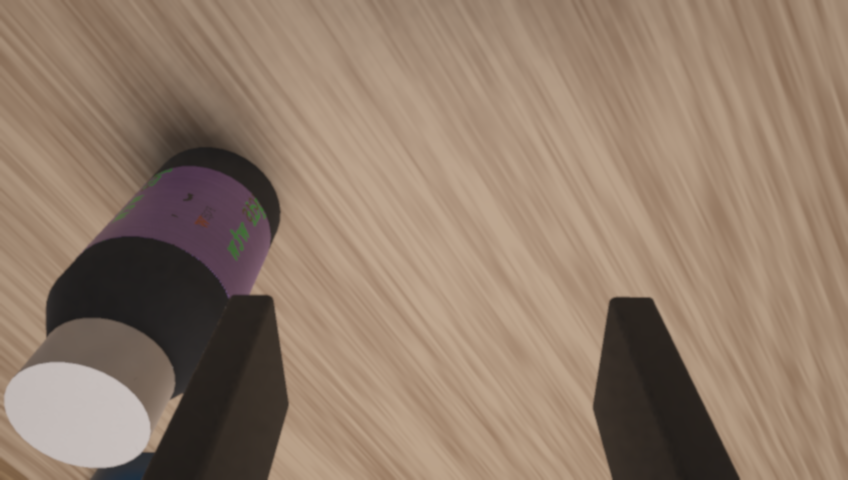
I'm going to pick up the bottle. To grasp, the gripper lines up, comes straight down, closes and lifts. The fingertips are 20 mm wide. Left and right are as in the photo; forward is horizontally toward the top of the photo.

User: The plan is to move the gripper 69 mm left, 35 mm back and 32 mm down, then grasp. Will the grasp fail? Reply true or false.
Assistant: false

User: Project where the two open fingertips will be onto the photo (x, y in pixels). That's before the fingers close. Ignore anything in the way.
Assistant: (6, 378) and (213, 380)

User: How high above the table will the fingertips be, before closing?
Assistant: 81 mm

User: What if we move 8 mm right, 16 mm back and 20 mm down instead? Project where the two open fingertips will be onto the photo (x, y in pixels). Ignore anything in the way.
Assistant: (361, 349) and (610, 351)

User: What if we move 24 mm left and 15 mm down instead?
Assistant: (156, 289) and (430, 291)
